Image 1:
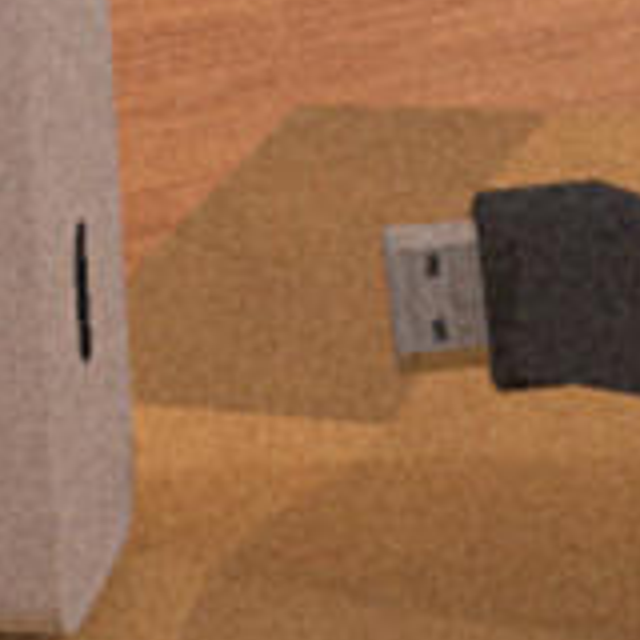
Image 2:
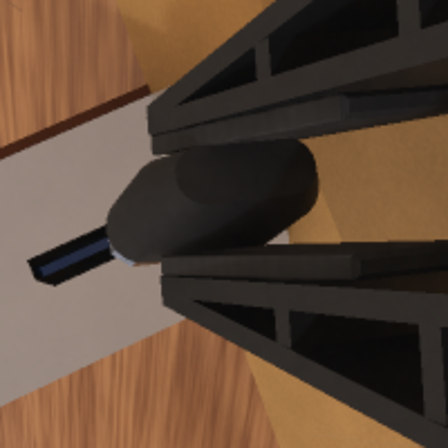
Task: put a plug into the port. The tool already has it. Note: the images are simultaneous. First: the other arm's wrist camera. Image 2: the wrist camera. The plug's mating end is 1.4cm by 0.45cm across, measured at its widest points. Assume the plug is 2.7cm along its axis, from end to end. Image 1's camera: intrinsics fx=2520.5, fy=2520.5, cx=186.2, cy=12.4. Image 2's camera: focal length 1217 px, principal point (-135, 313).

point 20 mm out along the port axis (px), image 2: (134, 248)
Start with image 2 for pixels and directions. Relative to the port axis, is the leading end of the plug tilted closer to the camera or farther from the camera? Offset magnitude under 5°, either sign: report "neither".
farther
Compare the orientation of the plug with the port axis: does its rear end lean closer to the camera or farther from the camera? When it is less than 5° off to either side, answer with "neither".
closer
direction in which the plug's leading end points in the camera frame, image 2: [-0.03, 0.21, 0.98]
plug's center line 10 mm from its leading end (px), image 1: (493, 291)
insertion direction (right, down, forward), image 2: [-0.18, 0.01, 0.98]
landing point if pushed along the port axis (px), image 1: (81, 294)
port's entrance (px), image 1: (82, 294)
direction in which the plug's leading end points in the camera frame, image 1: [-0.99, 0.10, -0.02]
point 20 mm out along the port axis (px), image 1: (283, 299)
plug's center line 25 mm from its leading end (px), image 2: (239, 176)
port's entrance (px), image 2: (78, 256)
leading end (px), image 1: (389, 301)
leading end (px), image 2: (168, 244)
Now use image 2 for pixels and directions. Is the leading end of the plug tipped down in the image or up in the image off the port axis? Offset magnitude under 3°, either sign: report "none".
down
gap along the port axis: 30.2 mm
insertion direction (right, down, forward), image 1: [-0.98, 0.00, 0.21]
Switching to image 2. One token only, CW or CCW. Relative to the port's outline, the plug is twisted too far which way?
CW
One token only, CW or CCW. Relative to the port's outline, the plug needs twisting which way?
CCW
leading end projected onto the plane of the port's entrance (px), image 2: (78, 257)
